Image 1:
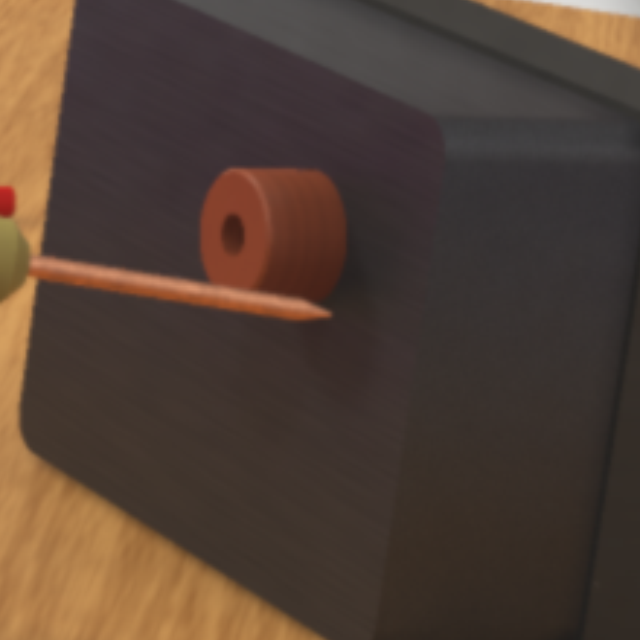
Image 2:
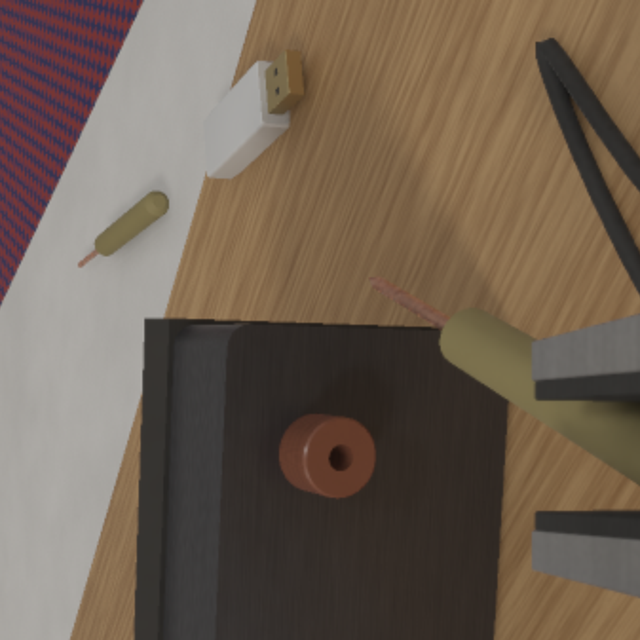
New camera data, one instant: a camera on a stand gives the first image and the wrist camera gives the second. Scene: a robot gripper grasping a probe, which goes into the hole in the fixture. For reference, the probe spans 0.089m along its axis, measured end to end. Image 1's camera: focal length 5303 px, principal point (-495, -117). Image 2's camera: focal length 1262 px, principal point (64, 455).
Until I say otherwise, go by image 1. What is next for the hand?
Tilt the probe's tail end 8° toward the bottom of the picture and 15° toward the viewer, pivoting on its tip. Shift the probe 8.1 mm toward the top of the picture and 29.7 mm away from the viewer. Then slide it straight in.
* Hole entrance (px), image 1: (232, 235)
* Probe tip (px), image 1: (330, 314)
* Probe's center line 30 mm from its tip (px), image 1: (43, 267)
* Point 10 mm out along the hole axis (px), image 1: (150, 234)
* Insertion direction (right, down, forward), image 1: [0.92, 0.04, 0.40]
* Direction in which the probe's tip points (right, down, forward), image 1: [0.98, 0.17, 0.14]
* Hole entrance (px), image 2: (341, 457)
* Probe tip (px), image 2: (369, 278)
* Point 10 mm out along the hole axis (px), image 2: (370, 463)
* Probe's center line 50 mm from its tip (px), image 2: (527, 372)
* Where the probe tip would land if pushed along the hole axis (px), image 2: (349, 279)
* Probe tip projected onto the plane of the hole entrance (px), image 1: (387, 314)
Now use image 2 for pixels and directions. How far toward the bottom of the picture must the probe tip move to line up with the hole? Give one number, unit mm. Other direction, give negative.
30.8
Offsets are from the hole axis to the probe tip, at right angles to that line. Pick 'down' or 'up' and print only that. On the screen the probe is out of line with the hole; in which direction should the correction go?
down
